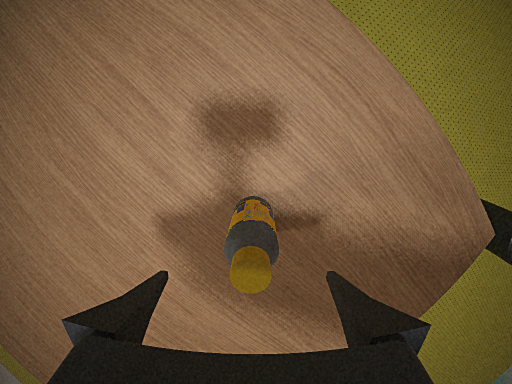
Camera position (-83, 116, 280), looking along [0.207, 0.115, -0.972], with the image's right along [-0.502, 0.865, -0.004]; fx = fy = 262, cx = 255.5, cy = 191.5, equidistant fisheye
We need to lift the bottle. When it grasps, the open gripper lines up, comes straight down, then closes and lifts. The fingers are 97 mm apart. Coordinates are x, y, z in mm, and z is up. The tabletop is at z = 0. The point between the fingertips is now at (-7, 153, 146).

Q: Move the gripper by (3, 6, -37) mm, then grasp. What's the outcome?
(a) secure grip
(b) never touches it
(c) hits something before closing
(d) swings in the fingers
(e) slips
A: a
